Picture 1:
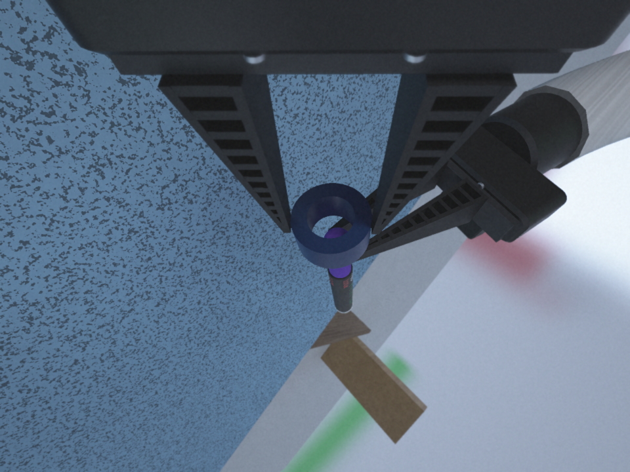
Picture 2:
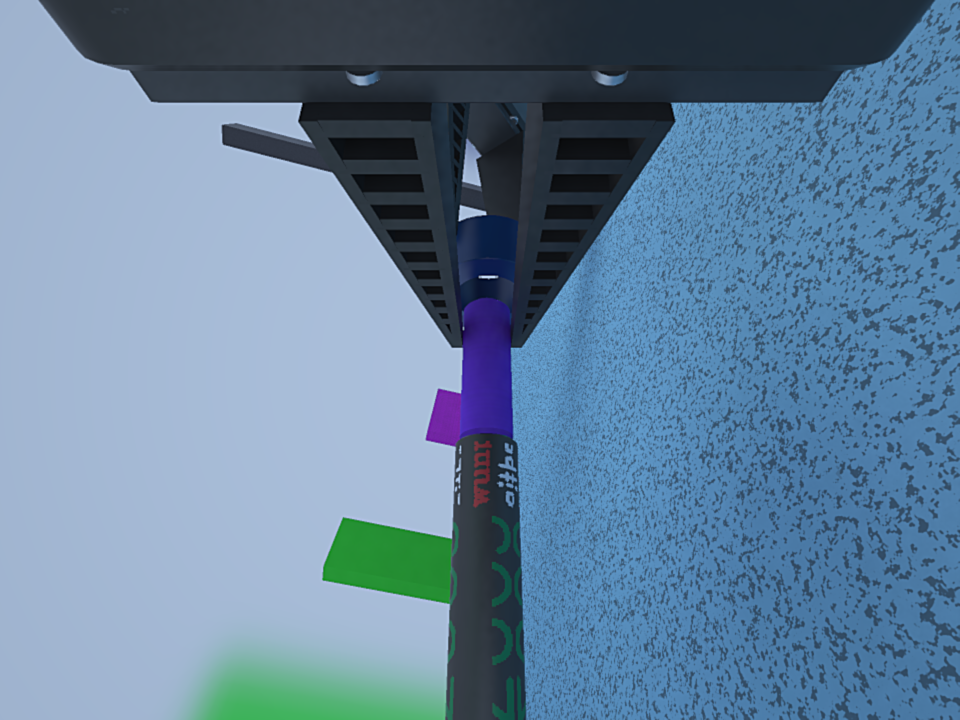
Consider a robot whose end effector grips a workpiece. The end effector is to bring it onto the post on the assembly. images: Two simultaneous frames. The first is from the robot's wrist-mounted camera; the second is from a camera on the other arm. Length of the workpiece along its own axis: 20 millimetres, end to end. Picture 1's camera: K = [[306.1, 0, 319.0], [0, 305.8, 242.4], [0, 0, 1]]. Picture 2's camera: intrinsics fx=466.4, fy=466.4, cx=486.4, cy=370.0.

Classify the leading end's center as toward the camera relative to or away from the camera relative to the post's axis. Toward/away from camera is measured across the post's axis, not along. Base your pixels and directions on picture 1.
toward
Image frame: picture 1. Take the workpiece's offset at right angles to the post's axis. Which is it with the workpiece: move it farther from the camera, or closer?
Move it farther from the camera, 0.6 mm.
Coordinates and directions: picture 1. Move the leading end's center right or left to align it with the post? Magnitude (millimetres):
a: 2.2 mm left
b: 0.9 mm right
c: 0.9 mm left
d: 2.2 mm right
d
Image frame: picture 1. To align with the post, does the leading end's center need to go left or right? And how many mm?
2.2 mm right
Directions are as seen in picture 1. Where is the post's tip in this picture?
x=337, y=238
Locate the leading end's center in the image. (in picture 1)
x=332, y=234
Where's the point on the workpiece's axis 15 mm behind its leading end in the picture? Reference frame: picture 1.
x=331, y=221
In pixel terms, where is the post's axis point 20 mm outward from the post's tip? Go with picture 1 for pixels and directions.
x=335, y=221
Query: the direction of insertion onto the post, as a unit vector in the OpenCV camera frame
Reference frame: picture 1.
[0.09, 0.43, 0.90]
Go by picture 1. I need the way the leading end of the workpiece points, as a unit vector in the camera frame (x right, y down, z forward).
[0.09, 0.42, 0.90]
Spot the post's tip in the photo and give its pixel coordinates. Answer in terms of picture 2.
x=486, y=308
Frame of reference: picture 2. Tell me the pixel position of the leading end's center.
x=488, y=298
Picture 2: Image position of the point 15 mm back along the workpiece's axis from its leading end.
x=488, y=267
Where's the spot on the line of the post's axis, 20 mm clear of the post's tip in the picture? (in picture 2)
x=487, y=266
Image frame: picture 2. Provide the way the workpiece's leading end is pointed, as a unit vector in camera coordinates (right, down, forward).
[0.00, 0.87, -0.50]
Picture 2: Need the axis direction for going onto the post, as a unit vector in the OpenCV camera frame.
[0.00, 0.87, -0.50]
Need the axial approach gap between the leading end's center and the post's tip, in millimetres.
6.4
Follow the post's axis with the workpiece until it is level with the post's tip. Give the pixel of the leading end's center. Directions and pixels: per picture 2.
x=488, y=312
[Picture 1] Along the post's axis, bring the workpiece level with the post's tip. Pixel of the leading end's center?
x=333, y=239
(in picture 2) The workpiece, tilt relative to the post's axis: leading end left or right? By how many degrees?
0.0°
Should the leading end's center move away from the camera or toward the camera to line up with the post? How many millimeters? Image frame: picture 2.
2.3 mm toward
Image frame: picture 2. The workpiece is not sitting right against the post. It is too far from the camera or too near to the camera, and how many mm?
Too far from the camera, by 2.3 mm.
